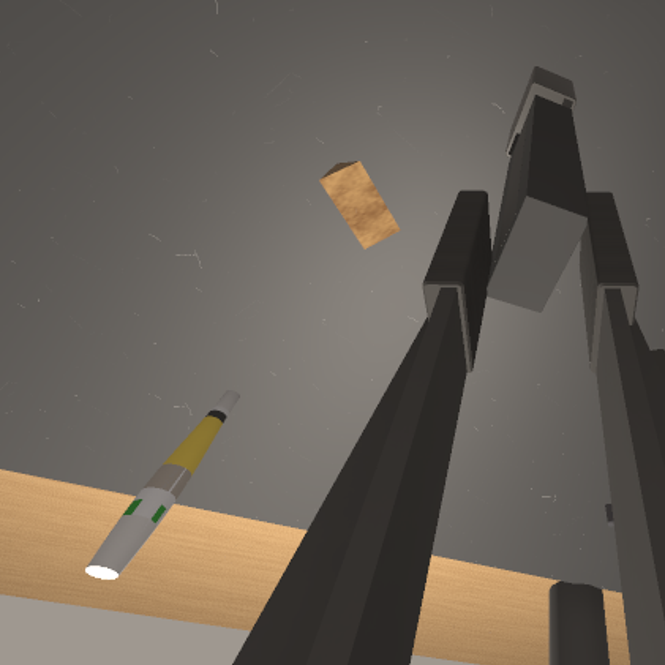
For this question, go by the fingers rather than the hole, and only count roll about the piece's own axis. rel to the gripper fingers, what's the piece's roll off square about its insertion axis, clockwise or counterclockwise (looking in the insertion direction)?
clockwise
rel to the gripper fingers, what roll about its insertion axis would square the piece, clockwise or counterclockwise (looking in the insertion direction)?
counterclockwise
